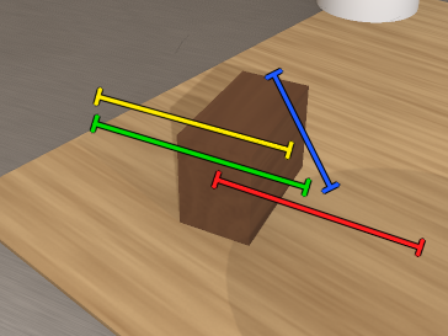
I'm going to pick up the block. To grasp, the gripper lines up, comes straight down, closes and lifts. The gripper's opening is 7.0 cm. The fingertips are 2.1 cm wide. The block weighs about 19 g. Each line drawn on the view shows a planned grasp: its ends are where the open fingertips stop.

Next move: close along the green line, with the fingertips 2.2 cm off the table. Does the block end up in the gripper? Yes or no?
Yes
